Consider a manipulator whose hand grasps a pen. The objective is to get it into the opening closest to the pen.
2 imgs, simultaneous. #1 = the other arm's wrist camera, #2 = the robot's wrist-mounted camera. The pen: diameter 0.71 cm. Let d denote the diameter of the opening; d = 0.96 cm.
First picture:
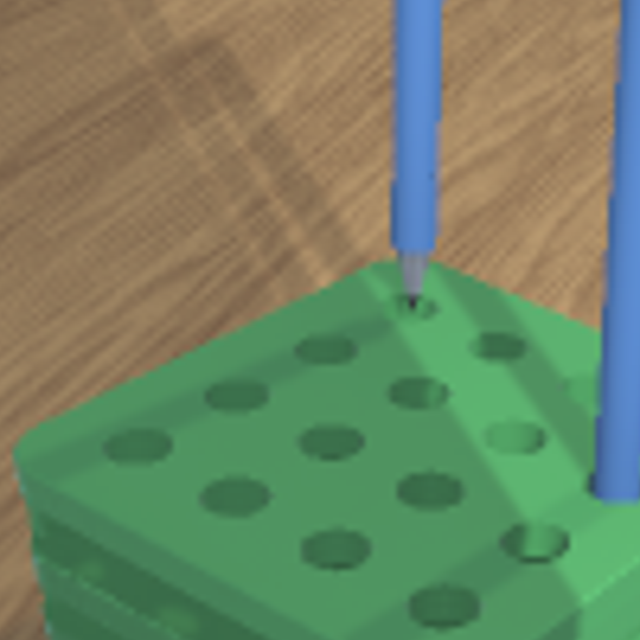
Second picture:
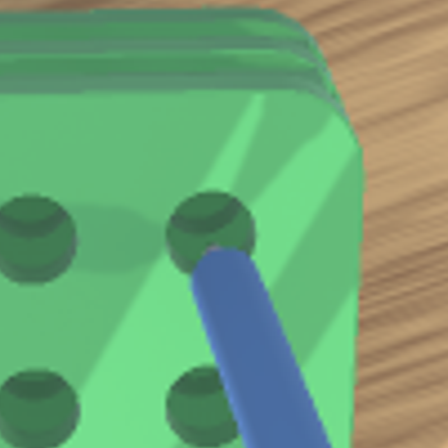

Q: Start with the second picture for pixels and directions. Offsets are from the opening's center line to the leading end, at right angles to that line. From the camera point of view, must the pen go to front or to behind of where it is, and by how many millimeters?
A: To front, 1.0 mm

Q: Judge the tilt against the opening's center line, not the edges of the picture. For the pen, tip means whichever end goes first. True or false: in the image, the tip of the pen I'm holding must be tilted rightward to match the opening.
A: True

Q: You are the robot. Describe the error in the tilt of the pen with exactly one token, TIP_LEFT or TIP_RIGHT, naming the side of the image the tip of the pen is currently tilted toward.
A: TIP_LEFT

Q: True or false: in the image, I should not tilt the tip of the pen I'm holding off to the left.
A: True
